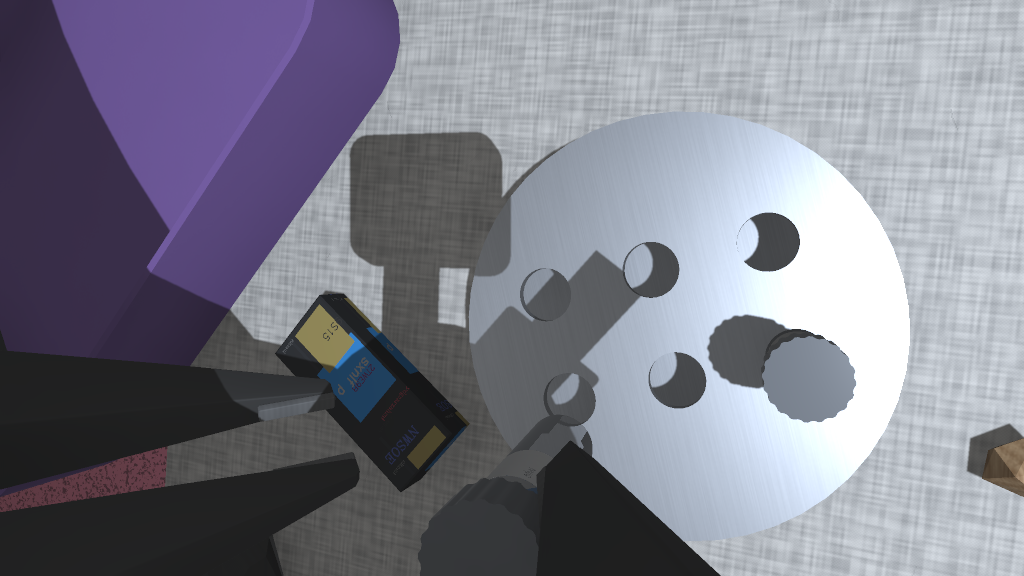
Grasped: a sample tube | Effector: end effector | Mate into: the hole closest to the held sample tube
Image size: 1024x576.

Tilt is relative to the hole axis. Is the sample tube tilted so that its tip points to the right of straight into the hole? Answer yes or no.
no
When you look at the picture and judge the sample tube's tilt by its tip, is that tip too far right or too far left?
The tip is too far left.
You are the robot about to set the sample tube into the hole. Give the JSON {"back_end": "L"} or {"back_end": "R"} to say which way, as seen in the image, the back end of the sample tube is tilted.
{"back_end": "R"}
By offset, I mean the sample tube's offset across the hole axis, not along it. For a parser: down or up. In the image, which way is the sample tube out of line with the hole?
down
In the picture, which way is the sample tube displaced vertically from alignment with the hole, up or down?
Down
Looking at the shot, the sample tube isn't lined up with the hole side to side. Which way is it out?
Right
